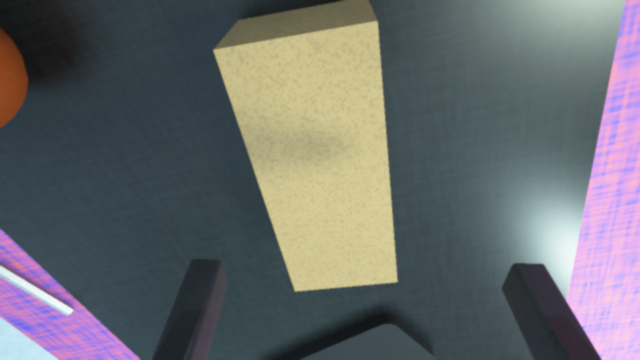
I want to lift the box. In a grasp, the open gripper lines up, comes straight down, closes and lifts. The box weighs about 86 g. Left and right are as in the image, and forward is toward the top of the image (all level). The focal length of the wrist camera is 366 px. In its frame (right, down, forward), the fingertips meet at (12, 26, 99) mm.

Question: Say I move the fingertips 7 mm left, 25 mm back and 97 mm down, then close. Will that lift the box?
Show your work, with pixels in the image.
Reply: Open fingertips: (261, 157) and (406, 157)
Their height above the table: 11 mm
Way in: clear.
The fingers overlap it by 33 mm from their tips.
Width at the pads: 59 mm
Once gripped, the pads press on it about 10° from head-on.
Weight: about 86 g
Center of mass: (325, 164), 3 mm horizontally from the middle of where it's gripped
The pads can hold that.
Answer: Yes

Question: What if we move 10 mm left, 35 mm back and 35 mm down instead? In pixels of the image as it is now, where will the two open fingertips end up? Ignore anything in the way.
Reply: (235, 259) and (421, 262)

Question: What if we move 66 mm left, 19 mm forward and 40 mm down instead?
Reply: (49, 136) and (275, 137)
